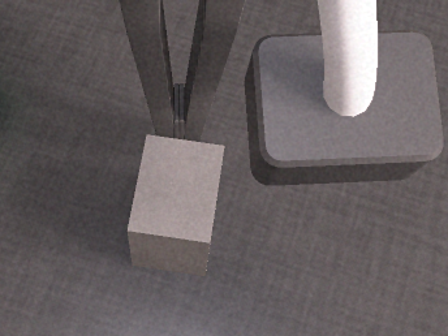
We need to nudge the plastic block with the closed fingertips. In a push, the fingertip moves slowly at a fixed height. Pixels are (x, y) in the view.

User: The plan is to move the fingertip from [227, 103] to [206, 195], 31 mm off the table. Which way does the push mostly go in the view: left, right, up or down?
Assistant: down

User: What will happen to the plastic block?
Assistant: It slides, and turns clockwise by about 25° (seen from above).
